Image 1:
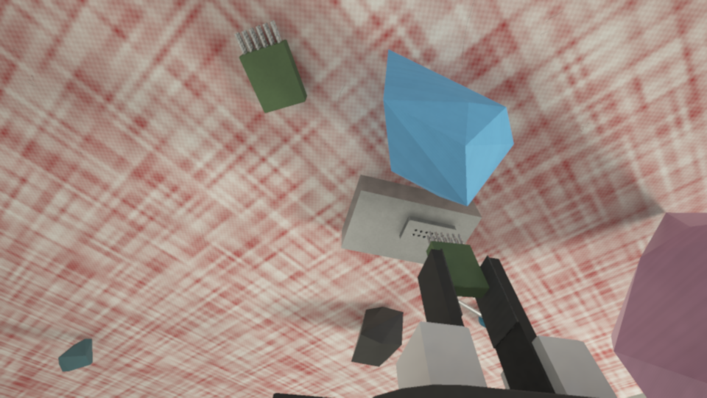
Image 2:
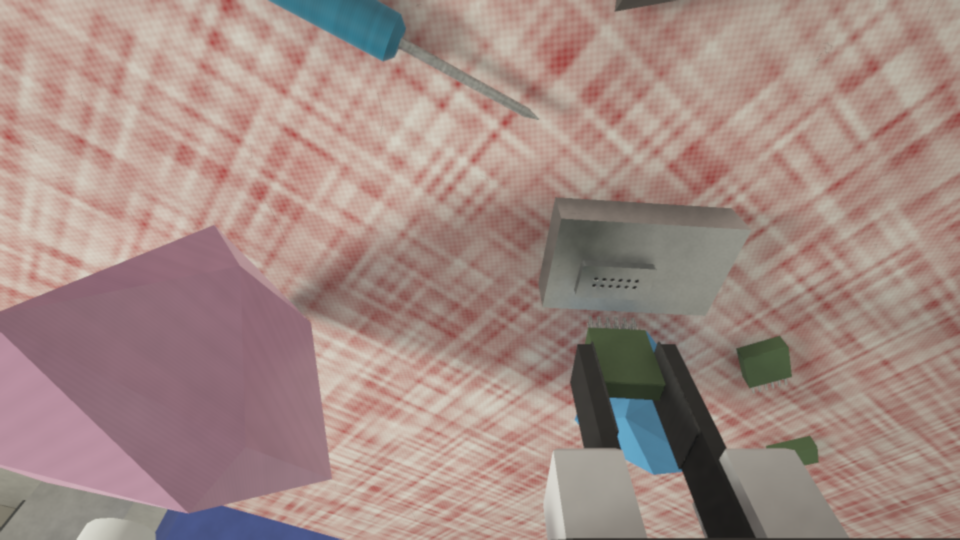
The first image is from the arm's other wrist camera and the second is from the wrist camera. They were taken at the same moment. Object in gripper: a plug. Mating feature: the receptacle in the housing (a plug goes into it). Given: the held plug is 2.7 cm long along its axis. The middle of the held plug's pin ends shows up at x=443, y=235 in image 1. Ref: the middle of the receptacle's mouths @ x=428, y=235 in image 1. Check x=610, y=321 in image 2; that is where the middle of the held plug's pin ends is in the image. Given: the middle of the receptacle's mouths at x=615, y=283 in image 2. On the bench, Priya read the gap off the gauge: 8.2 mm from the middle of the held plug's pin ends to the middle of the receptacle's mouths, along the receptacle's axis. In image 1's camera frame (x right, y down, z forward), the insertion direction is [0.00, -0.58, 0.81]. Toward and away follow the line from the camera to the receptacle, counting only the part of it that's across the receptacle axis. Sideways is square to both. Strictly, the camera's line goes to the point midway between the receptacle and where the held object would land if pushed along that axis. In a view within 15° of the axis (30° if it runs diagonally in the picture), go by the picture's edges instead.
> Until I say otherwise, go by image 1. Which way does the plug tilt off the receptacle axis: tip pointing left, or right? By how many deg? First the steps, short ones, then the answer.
Tip at x=443, y=235
20 mm back along its center line: x=458, y=275
If it were straight, that would be at x=456, y=273
The difference has a component of 1.3 px right
At about 2.85 px/mm, that's 1.3 / 2.85 = 0.5 mm
Its rear end leans asin(0.5 / 20) = 1° that way, so its tip points left
So: 1° left

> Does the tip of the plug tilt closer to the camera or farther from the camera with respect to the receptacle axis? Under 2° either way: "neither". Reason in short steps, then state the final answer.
If it were straight, the plug would be seen about 45° from end-on
It's seen about 50° from end-on
Its rear end leans 50 - 45 = 5° farther from the camera, so its tip points closer to the camera
So: Closer

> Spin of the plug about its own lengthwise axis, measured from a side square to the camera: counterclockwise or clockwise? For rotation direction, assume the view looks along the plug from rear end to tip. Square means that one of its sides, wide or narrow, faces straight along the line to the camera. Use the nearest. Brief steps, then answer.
Across its tip, its midline runs from x=428, y=234 to x=457, y=237
Square to the camera, that would run from x=428, y=240 to x=458, y=230
So it's rolled about 35° clockwise
So: Clockwise

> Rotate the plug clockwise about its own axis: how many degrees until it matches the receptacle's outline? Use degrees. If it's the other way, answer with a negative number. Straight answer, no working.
4

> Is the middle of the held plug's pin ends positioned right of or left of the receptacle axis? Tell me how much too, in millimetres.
6.0 mm right

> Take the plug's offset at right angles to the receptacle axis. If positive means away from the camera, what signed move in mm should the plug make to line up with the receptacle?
+5.6 mm

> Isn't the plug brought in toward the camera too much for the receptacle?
Yes
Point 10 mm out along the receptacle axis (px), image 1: x=432, y=251
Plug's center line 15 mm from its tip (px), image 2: x=620, y=357
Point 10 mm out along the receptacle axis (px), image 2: x=624, y=305
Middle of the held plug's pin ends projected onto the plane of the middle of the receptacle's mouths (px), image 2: x=604, y=302
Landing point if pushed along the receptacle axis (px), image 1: x=438, y=222

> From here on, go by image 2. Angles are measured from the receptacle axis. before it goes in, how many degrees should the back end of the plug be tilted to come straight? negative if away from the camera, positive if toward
-5°
